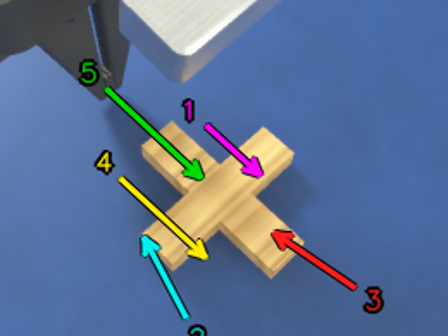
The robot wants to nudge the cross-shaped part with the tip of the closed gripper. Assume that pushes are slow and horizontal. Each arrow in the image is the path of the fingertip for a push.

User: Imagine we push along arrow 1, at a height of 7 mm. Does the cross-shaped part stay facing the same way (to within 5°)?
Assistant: No.
